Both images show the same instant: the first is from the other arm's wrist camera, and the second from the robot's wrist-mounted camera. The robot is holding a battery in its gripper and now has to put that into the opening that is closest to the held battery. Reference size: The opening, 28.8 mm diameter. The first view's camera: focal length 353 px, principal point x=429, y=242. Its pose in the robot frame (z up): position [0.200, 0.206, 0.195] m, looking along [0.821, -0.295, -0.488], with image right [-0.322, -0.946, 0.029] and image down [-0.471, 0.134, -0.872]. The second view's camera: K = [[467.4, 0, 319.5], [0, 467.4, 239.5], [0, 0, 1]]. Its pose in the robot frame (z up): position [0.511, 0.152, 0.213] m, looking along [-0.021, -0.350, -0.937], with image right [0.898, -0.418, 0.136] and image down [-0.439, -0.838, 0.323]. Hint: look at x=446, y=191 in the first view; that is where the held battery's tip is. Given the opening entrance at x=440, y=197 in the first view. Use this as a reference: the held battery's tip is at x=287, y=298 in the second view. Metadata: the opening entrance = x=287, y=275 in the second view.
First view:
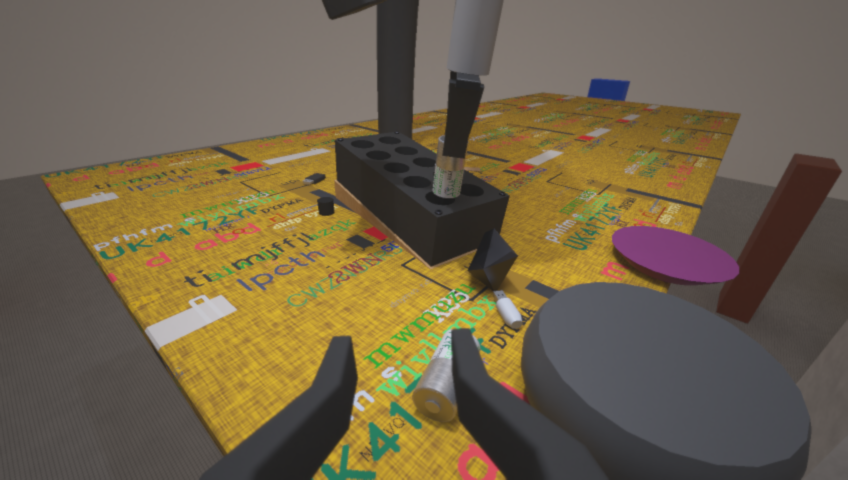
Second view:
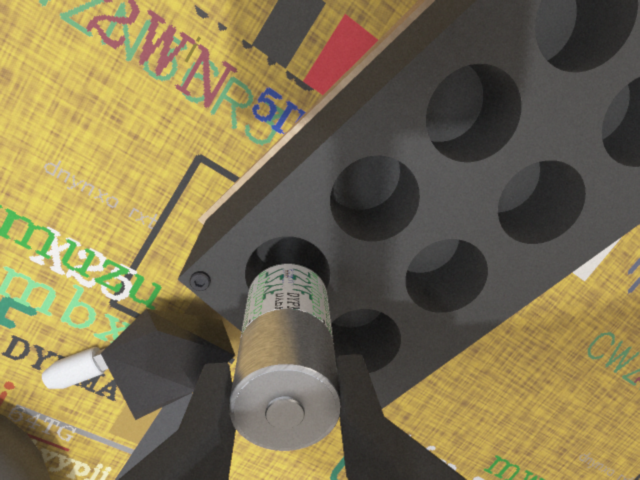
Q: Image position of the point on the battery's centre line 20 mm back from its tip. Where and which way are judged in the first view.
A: x=449, y=172
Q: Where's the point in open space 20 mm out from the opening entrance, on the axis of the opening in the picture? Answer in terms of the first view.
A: x=442, y=178
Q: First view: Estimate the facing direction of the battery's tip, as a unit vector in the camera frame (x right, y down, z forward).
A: [-0.10, 0.82, 0.57]
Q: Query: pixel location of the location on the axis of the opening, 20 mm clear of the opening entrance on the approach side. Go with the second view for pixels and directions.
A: x=286, y=306
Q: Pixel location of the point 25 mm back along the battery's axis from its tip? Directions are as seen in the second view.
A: x=286, y=345
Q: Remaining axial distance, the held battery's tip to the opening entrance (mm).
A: 7.1 mm
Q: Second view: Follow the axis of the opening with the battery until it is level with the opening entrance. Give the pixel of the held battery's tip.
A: x=288, y=288
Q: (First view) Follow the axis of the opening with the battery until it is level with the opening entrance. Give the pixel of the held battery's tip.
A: x=445, y=198
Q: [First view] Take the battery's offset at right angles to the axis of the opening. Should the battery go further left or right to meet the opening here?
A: left
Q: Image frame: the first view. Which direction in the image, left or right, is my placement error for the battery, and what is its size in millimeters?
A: Right, 4.9 mm
